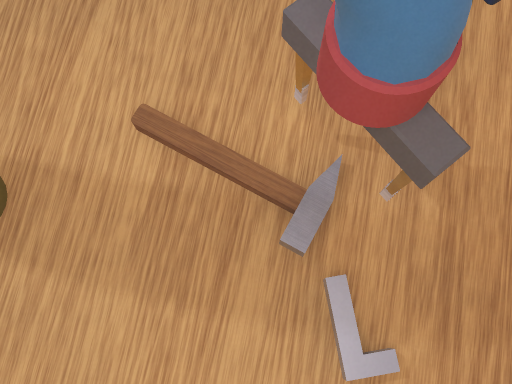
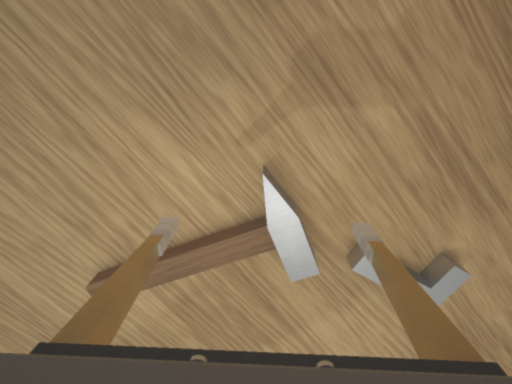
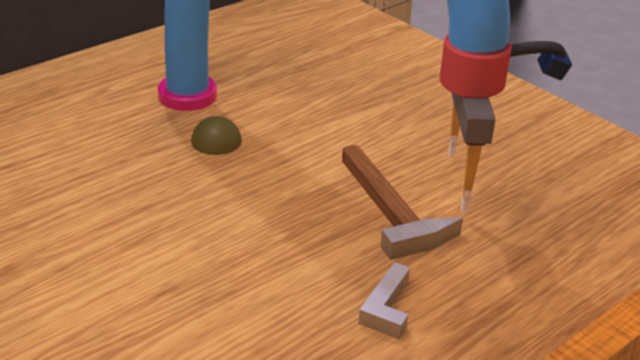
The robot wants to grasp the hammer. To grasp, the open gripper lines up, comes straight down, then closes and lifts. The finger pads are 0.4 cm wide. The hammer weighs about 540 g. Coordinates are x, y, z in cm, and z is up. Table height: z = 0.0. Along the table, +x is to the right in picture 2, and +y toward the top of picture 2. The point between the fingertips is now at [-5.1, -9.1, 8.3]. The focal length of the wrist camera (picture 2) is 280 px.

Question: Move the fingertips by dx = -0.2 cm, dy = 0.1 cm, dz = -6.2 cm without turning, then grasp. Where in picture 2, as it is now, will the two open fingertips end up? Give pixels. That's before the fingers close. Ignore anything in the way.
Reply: [198, 185] and [328, 188]

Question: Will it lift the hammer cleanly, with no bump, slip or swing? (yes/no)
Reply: no

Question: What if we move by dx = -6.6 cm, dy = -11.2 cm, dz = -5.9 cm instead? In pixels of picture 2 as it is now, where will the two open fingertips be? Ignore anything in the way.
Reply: [141, 294] and [250, 298]

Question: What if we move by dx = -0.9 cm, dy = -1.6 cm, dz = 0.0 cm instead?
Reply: [167, 244] and [334, 249]
